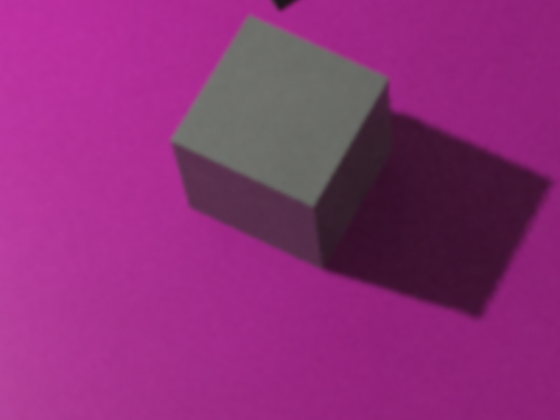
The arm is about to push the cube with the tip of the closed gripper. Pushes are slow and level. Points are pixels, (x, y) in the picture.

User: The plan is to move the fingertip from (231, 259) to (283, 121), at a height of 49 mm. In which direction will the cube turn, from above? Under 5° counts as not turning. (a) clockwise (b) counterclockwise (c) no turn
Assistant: c
